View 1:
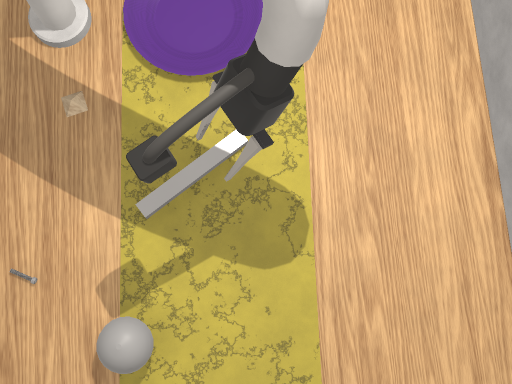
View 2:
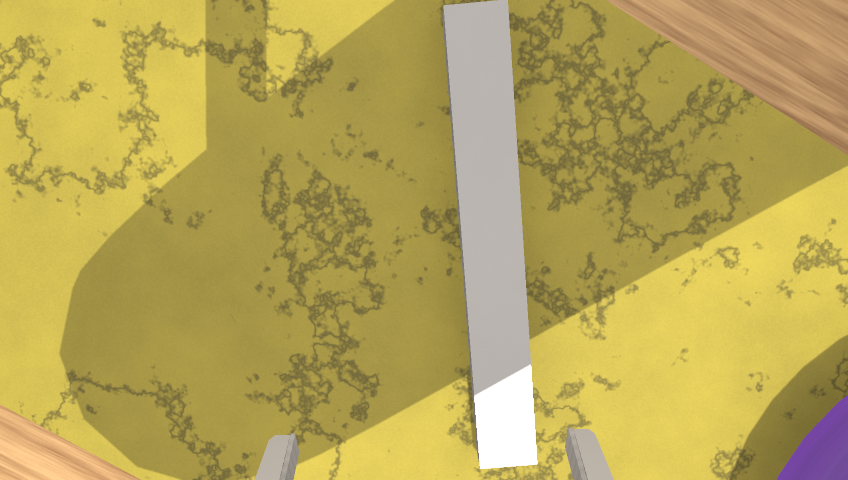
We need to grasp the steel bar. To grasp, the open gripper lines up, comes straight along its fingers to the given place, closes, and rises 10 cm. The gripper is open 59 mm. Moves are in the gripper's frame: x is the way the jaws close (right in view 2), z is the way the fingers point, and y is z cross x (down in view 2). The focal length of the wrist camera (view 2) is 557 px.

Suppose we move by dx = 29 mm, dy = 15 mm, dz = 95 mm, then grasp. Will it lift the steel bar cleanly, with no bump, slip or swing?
No.

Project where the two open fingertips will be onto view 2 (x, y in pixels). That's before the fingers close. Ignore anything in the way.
(425, 251) and (582, 248)

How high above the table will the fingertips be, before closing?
20 mm

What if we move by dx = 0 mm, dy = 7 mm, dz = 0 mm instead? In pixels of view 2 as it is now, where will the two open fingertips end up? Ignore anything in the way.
(302, 462) and (562, 457)

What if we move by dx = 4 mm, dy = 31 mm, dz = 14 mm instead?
(339, 471) and (557, 467)
